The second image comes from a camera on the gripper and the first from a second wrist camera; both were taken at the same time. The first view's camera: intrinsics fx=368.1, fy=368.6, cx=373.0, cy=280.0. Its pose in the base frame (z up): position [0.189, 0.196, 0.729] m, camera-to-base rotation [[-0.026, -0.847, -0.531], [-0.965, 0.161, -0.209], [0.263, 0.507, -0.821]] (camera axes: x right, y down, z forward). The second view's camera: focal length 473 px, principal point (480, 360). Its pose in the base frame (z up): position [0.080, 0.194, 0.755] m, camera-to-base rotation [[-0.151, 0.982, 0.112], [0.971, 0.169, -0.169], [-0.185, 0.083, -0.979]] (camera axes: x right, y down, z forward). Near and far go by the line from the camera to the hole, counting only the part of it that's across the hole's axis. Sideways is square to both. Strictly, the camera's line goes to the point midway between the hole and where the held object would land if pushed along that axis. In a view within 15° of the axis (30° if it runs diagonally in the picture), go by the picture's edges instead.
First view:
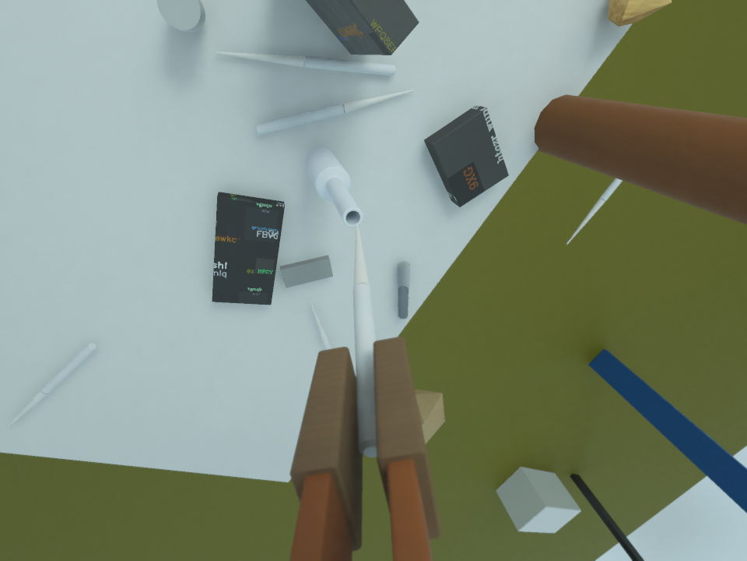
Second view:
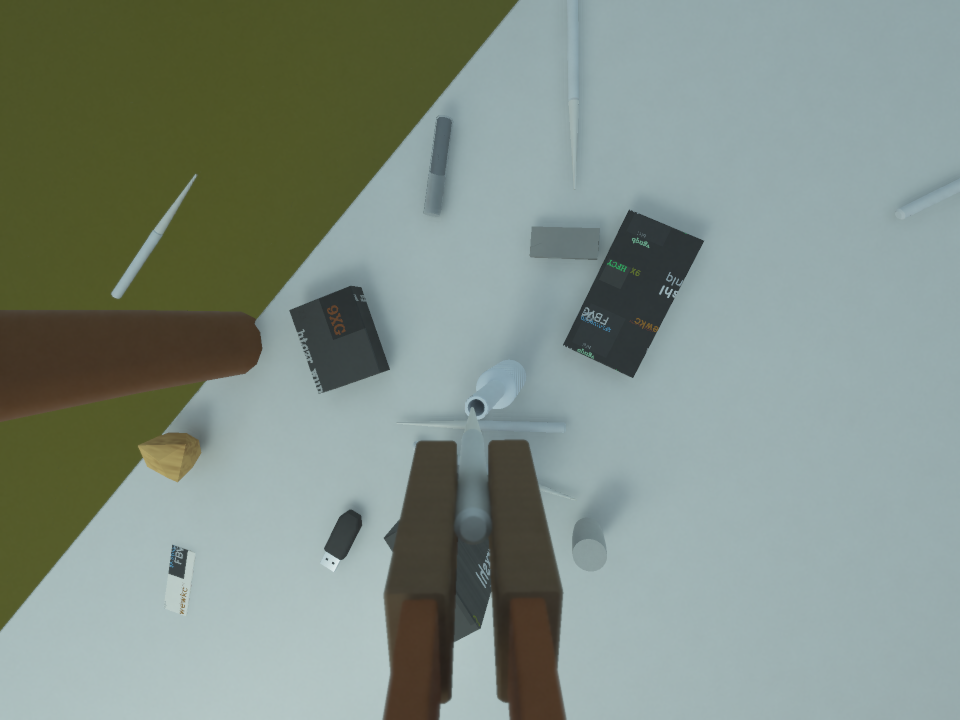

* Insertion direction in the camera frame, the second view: [0.19, -0.08, 0.98]
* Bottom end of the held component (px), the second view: (472, 408)
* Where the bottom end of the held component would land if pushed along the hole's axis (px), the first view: (353, 219)
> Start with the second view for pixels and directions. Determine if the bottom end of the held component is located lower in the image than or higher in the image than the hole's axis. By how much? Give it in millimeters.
1.1 mm higher
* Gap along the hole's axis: 7.8 mm
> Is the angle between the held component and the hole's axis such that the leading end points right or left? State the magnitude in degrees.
12° left
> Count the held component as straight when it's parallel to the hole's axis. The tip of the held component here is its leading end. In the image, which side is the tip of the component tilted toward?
Left
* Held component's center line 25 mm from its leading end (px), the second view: (472, 421)
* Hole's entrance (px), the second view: (476, 407)
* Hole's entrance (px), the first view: (353, 217)
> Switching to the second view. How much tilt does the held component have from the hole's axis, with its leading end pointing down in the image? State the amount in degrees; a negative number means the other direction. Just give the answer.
1
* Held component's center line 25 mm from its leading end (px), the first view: (359, 253)
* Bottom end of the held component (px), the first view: (357, 226)
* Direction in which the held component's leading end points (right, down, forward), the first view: [-0.07, -0.56, 0.82]
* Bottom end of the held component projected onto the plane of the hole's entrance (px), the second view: (476, 404)
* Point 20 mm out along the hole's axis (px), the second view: (465, 417)
